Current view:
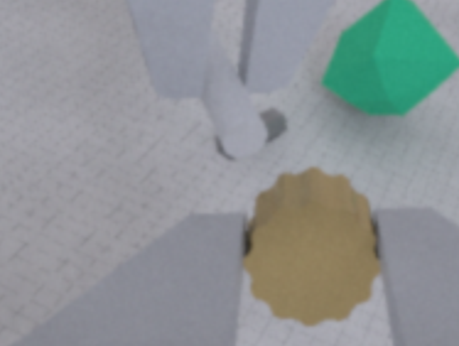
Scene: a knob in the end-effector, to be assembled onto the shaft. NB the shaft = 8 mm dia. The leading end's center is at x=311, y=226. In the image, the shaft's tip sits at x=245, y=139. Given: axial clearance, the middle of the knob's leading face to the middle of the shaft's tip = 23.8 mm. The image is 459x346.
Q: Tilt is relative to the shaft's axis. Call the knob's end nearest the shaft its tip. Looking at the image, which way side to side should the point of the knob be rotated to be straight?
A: Left
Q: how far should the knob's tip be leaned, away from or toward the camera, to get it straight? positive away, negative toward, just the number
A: -33°
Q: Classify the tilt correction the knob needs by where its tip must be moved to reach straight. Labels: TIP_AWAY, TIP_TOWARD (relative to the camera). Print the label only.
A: TIP_TOWARD
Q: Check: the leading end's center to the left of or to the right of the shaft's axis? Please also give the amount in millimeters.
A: Right, 3.3 mm
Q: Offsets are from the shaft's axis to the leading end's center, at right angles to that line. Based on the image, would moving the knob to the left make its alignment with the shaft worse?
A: No
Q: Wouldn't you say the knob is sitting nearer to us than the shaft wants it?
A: Yes
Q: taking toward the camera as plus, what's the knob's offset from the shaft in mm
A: +1.5 mm
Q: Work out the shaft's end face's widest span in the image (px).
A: 47 px
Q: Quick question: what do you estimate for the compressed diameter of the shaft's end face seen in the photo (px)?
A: 32 px
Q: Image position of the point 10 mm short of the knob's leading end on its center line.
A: x=312, y=253
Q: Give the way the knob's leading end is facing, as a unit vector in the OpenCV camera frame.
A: [-0.01, -0.30, 0.95]
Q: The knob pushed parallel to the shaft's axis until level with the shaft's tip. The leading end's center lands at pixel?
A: x=259, y=126
